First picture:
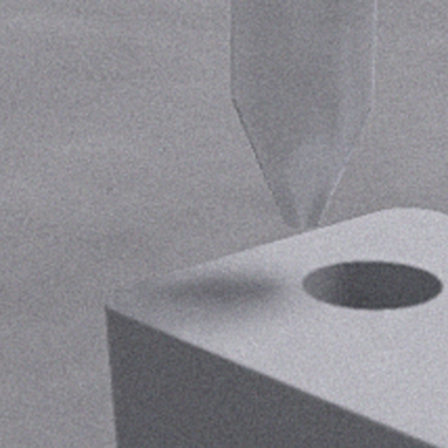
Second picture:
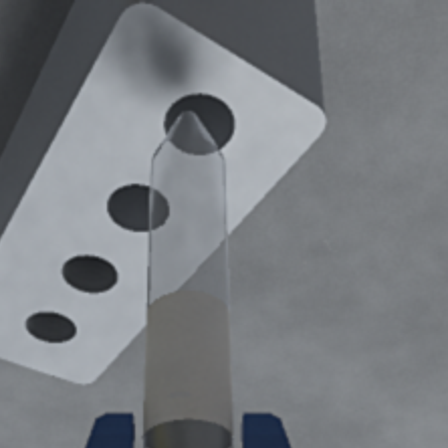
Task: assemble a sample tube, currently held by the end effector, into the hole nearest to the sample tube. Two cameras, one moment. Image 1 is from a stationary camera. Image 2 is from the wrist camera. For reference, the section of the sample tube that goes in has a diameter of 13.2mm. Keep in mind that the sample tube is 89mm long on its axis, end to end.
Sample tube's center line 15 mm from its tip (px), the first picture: (302, 66)
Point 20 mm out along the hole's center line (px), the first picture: (370, 82)
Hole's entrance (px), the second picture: (199, 125)
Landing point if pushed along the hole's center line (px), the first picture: (302, 285)
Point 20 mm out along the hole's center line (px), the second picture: (197, 201)
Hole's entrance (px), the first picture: (372, 284)
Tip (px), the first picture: (301, 223)
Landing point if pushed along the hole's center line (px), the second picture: (188, 95)
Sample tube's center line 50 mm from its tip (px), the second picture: (188, 349)
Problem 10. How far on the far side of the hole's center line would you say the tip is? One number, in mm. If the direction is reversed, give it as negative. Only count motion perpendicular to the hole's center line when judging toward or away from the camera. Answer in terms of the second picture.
-6.4
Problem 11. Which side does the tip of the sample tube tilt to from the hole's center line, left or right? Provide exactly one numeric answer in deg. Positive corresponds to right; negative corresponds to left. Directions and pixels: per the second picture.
-1
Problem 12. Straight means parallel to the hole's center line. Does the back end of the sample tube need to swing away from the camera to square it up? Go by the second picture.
No
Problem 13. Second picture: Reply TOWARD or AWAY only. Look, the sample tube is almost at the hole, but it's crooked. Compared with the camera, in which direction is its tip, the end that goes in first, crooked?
TOWARD
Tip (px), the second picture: (188, 118)
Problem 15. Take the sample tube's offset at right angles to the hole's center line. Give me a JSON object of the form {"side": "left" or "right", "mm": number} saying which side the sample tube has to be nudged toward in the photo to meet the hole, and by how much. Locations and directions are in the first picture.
{"side": "right", "mm": 6.8}
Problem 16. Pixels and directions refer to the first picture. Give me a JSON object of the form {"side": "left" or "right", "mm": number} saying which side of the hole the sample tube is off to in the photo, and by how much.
{"side": "left", "mm": 6.8}
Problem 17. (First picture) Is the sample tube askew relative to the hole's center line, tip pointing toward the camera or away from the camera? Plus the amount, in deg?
Toward, 1°
